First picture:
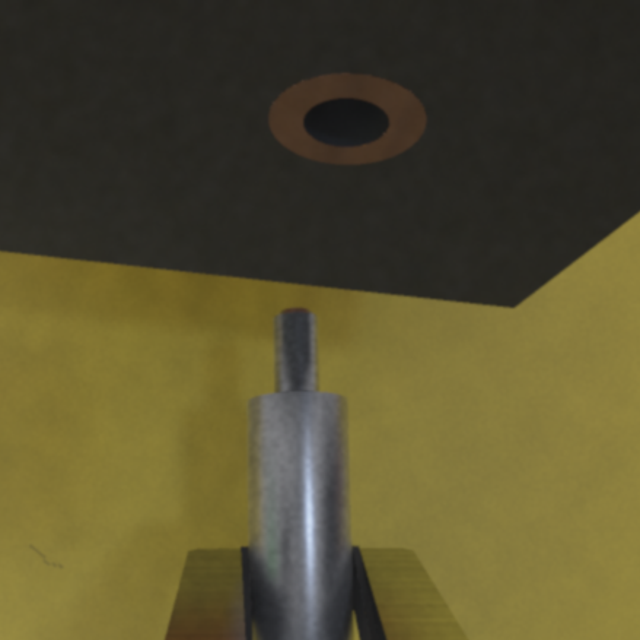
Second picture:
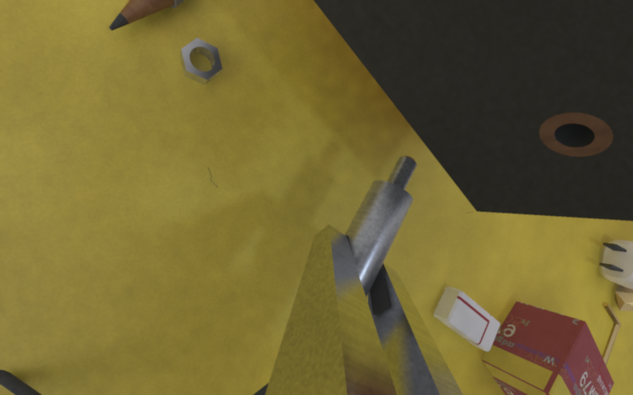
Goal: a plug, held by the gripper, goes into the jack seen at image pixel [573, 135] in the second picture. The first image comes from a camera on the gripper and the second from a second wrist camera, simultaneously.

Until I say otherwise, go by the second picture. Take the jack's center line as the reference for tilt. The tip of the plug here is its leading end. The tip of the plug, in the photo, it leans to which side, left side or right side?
left
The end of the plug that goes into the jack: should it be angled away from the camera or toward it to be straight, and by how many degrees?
Away from the camera, 5°
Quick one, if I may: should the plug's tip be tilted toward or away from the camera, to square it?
Away
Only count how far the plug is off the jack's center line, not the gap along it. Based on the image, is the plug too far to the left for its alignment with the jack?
Yes
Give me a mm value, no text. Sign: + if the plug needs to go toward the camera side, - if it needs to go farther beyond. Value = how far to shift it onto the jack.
29.9
